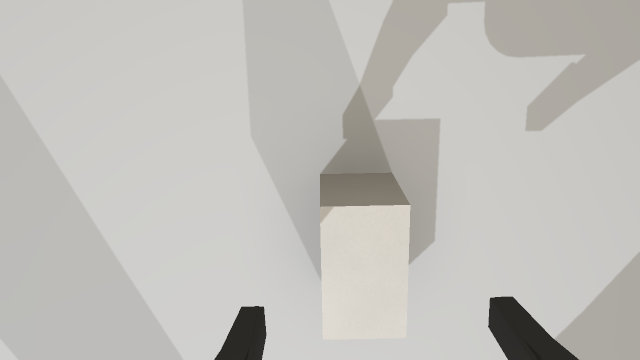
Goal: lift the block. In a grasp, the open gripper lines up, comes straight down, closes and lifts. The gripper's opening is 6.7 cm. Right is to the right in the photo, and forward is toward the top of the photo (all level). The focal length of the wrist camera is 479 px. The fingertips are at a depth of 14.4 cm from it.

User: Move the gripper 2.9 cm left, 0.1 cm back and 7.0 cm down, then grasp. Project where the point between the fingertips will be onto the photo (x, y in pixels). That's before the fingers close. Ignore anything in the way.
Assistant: (292, 232)

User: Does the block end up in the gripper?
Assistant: No.
